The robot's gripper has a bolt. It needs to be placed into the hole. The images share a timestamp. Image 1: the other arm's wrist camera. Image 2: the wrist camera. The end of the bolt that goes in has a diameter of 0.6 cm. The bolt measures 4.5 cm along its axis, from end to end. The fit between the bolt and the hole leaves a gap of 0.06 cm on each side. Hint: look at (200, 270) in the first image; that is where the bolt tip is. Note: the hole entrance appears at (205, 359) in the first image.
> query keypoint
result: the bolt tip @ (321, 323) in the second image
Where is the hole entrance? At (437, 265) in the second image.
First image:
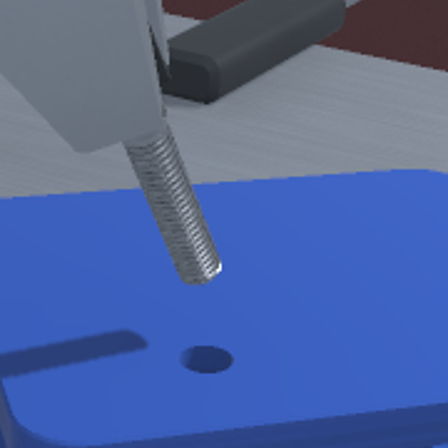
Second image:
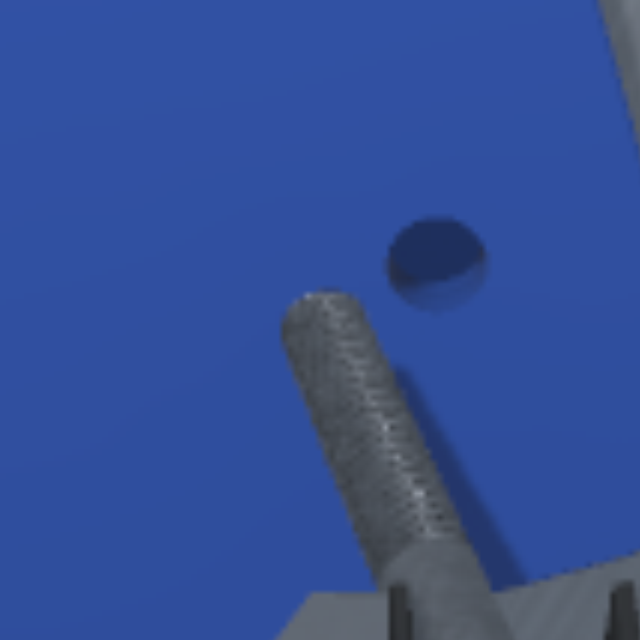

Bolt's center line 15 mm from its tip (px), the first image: (165, 183)
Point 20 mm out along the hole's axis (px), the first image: (213, 216)
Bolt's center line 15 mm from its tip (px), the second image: (385, 476)
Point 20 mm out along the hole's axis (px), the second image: (444, 370)
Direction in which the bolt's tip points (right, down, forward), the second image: [-0.30, -0.44, 0.85]
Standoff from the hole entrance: 8.8 mm
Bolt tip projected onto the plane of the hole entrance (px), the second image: (326, 280)
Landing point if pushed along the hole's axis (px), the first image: (197, 329)
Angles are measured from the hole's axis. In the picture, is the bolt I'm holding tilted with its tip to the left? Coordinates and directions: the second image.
Yes
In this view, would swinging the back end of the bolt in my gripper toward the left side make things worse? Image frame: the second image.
No
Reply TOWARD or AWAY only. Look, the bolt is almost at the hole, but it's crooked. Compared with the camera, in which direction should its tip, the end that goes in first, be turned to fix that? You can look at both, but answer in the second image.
AWAY
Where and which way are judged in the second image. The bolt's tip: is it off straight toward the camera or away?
Toward, by 19.2°.
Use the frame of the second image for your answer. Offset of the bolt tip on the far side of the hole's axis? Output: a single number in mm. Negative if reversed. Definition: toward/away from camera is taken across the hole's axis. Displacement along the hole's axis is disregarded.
1.3
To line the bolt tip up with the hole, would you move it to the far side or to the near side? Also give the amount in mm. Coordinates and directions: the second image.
1.3 mm to the near side
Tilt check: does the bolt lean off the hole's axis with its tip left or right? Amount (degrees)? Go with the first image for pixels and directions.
18.4 degrees right
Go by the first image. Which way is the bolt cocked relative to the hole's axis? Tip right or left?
Right
